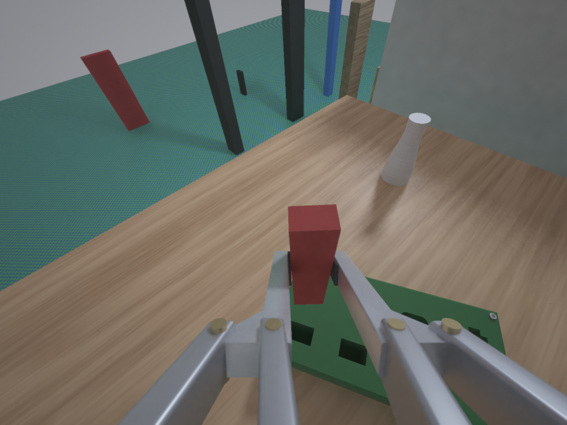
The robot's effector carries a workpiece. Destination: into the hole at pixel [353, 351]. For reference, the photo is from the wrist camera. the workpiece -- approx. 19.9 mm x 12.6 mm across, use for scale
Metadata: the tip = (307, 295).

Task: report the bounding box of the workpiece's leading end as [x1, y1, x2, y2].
[293, 285, 323, 304]

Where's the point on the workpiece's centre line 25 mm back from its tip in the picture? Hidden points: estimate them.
(308, 281)

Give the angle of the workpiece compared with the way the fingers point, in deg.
50

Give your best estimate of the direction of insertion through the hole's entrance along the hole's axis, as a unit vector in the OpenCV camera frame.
[0.06, 0.62, 0.78]

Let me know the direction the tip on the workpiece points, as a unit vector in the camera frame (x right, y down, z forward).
[0.06, 0.62, 0.78]

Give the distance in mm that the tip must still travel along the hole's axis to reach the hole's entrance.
Unclear when looking along the axis: roughly 26 to 49 mm. A side view would settle it.

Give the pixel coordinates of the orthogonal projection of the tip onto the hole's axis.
(364, 341)

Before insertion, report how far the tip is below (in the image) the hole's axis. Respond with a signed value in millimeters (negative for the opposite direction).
-29

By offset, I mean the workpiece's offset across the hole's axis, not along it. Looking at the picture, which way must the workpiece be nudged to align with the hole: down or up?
Down

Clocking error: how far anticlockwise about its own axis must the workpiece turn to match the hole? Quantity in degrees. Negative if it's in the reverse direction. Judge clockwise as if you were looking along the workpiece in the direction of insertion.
-19

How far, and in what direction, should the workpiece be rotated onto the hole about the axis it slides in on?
19 degrees clockwise

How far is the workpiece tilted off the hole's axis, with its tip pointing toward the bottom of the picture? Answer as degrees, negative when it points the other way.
0
